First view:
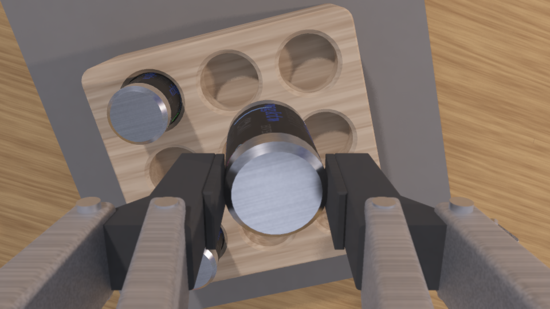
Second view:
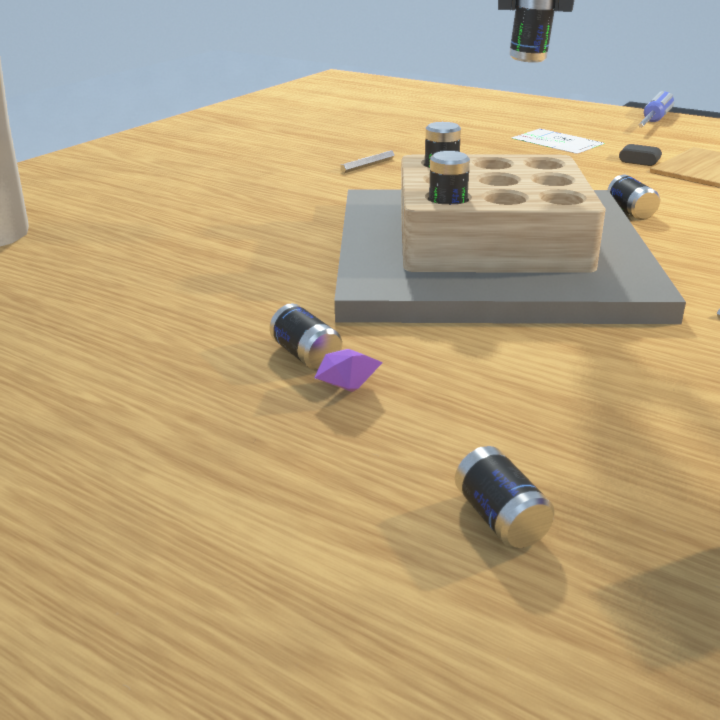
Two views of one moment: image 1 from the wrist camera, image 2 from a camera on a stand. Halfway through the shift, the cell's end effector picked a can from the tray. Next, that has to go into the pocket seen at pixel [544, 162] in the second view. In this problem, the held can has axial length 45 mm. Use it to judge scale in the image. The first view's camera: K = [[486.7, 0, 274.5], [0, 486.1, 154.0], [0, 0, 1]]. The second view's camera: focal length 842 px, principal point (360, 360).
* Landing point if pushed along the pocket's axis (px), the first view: (269, 89)
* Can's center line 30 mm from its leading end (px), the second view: (534, 14)
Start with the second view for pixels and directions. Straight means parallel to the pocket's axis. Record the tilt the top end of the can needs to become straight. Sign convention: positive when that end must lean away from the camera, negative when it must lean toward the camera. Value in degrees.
2°
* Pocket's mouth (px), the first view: (308, 64)
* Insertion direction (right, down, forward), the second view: [0.01, 0.87, 0.50]
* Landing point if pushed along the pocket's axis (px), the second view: (518, 165)
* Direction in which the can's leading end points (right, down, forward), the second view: [-0.05, 0.84, 0.54]
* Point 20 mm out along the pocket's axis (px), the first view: (311, 71)
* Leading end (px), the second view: (527, 58)
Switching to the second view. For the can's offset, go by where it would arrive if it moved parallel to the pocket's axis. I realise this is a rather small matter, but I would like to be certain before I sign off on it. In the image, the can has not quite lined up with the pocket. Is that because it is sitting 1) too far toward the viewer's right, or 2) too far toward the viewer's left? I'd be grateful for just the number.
2
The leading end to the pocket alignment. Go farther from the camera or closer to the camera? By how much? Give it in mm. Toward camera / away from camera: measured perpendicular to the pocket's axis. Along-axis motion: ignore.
Farther, 11.3 mm
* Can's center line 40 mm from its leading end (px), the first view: (275, 186)
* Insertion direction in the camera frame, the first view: [0.00, -0.33, 0.94]
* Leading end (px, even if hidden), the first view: (267, 137)
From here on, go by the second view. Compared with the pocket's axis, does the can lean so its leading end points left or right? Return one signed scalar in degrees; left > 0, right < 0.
4
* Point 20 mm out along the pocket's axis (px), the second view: (546, 137)
